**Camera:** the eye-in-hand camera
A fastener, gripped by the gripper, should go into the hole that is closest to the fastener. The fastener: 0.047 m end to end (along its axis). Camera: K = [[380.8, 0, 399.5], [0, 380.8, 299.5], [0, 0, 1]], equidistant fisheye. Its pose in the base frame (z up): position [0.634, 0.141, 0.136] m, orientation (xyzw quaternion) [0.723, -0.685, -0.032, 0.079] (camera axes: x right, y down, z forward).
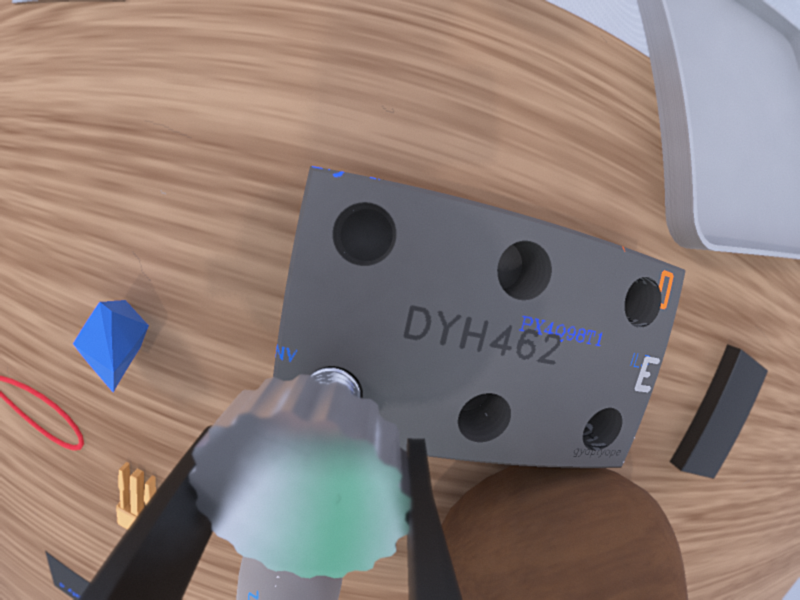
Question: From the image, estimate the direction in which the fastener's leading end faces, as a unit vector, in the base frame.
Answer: [0.03, -0.03, -1.00]

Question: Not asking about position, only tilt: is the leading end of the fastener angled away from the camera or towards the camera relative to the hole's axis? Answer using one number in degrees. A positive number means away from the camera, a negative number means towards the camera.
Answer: -2

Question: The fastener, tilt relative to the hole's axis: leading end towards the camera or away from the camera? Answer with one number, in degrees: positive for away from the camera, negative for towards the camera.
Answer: -2

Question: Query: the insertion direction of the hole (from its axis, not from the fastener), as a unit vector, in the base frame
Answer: [0.00, 0.00, -1.00]

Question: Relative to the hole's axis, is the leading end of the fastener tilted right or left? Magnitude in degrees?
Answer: right, 1°

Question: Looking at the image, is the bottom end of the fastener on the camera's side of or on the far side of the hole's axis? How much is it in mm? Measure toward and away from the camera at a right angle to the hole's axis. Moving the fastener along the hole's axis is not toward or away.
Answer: camera's side, 1.4 mm

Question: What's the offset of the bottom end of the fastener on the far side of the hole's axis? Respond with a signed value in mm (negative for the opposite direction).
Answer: -1.4

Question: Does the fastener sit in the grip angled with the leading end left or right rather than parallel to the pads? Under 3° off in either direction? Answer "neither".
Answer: neither

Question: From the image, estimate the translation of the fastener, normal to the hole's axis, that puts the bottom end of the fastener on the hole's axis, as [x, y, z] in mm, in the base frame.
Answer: [-1.5, 0.0, 0.0]
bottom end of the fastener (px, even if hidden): [332, 393]
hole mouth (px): [333, 393]
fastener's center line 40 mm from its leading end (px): [303, 484]
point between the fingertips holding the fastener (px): [318, 450]
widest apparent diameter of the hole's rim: 59 px
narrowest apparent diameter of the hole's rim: 53 px
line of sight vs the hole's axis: 24°
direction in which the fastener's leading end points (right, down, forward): [-0.03, -0.19, 0.98]
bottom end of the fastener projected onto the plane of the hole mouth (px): [333, 389]
